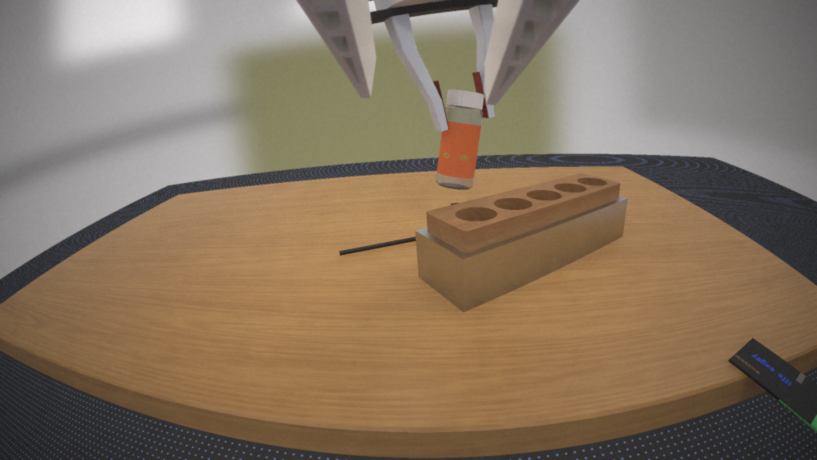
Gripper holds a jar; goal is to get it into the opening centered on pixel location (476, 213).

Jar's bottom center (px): (453, 186)
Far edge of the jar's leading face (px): (453, 183)
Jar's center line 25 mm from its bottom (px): (457, 155)
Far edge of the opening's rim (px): (475, 207)
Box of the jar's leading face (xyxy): [437, 182, 469, 189]
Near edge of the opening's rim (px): (477, 221)
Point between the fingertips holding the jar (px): (465, 123)
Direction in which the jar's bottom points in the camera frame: [-0.11, 0.94, 0.31]
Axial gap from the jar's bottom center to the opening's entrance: 18 mm
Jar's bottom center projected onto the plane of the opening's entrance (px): (454, 207)
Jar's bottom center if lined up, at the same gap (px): (475, 191)
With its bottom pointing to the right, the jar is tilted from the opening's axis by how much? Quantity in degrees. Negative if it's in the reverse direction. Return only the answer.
-10
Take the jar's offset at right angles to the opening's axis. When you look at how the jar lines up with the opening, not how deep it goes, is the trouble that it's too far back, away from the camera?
Yes
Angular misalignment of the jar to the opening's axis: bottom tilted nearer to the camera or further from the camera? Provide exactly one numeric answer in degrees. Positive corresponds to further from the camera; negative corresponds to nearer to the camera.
-5
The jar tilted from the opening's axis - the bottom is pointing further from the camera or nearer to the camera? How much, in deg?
5° nearer
